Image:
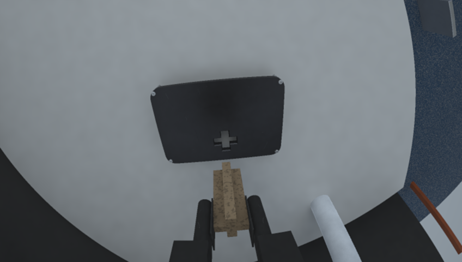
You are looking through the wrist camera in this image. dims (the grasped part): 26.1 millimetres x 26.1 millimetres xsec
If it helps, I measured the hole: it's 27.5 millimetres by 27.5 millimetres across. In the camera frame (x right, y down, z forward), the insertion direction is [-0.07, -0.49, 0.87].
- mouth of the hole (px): [225, 141]
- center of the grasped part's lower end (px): [226, 172]
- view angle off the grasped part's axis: 42 degrees
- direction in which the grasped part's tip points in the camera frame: [-0.07, -0.49, 0.87]
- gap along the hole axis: 57.2 mm
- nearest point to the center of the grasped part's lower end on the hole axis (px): [228, 172]
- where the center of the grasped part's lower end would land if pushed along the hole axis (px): [224, 141]
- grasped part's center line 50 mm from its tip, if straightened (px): [230, 213]
